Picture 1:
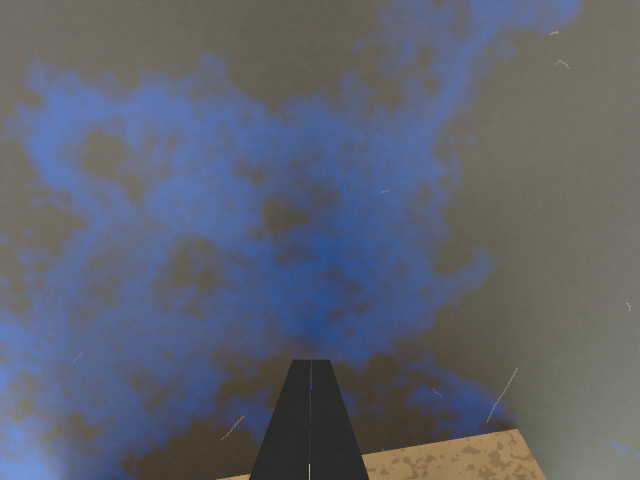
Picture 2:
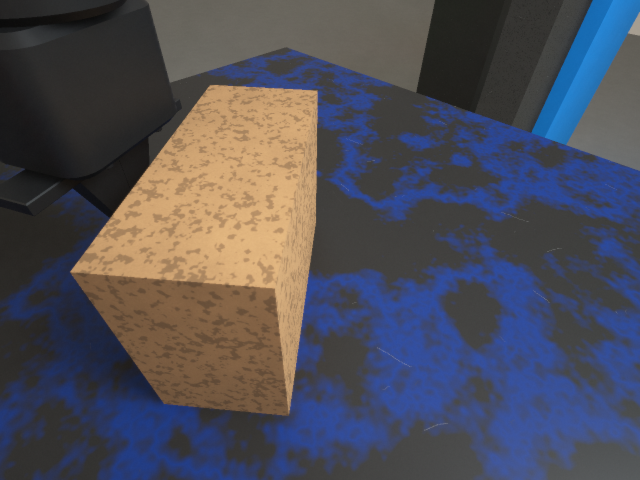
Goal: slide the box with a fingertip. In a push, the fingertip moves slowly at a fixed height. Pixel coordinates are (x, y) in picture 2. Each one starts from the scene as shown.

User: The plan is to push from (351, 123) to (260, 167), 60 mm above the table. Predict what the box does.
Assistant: It slides, and turns counterclockwise by about 10° (seen from above).

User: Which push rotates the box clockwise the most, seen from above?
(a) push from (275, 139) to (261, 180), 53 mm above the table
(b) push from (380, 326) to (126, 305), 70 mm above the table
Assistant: (b)
